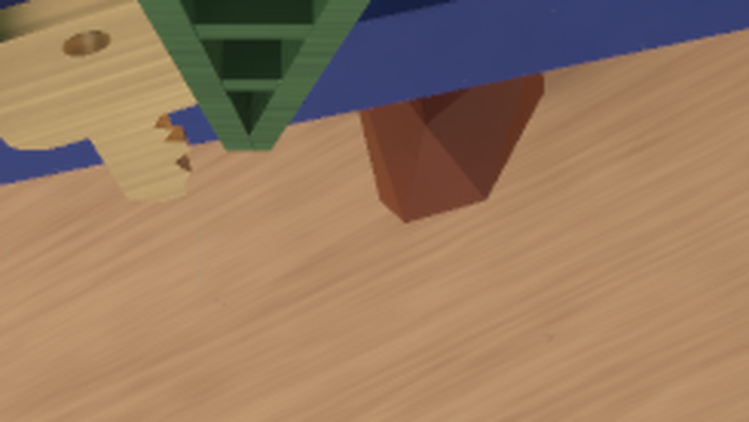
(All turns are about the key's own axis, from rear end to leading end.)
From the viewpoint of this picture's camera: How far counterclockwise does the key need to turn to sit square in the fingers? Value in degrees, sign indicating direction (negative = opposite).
-18
